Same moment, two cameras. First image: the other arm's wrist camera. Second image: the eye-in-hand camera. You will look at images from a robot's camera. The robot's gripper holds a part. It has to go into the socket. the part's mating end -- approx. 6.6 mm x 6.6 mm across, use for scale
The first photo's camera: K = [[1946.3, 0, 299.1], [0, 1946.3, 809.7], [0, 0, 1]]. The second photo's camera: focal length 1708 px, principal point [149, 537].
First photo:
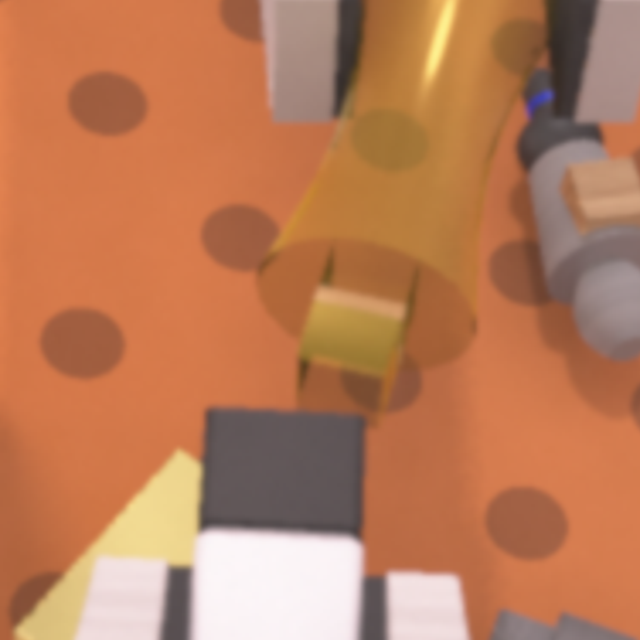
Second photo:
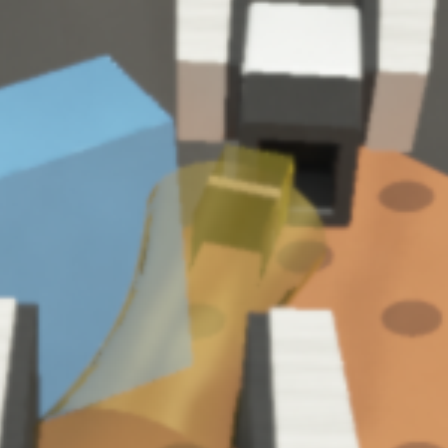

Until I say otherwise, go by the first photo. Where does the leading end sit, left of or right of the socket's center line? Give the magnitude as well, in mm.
right, 3.8 mm

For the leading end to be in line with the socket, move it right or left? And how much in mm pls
left, 3.8 mm

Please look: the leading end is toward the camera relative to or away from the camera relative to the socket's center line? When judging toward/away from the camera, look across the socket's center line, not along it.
toward

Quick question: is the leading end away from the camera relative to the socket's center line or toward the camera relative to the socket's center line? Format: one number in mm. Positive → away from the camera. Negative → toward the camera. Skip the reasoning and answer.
-2.1

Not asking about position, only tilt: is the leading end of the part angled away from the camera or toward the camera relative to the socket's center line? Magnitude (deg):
toward, 2°

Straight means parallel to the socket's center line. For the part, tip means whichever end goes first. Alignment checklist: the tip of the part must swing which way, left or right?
right
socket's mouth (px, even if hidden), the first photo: [283, 455]
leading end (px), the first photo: [338, 394]
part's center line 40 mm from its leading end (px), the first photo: [457, 8]
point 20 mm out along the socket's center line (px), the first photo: [295, 237]
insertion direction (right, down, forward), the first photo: [-0.04, 0.92, -0.39]
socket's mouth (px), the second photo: [296, 176]
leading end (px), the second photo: [257, 179]
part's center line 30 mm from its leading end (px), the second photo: [168, 381]
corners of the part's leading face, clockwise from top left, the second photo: [226, 143], [294, 156], [288, 214], [222, 201]
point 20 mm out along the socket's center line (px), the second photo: [292, 303]
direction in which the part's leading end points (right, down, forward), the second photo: [0.29, -0.70, 0.66]
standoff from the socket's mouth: 4.1 mm
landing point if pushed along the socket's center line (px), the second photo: [258, 155]
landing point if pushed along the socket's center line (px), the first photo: [336, 441]

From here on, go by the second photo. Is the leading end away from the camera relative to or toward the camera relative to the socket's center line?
toward

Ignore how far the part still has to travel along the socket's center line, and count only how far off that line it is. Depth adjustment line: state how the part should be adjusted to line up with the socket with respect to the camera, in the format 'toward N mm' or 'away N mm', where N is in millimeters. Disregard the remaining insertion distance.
away 2.3 mm
